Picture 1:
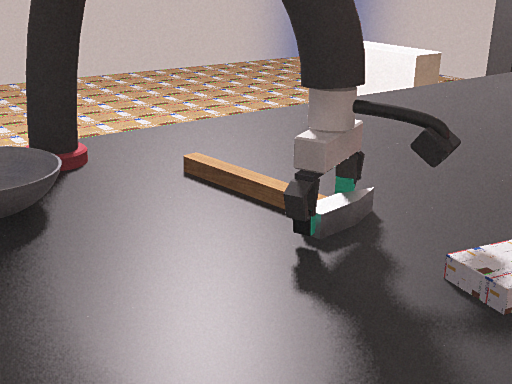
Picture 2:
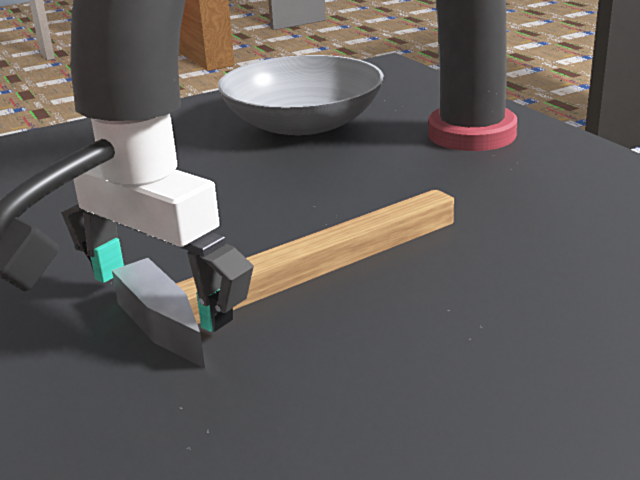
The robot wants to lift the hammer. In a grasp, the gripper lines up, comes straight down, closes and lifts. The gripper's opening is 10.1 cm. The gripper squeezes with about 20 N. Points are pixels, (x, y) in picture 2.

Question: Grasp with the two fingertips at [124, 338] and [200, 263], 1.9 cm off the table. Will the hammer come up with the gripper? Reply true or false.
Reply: true
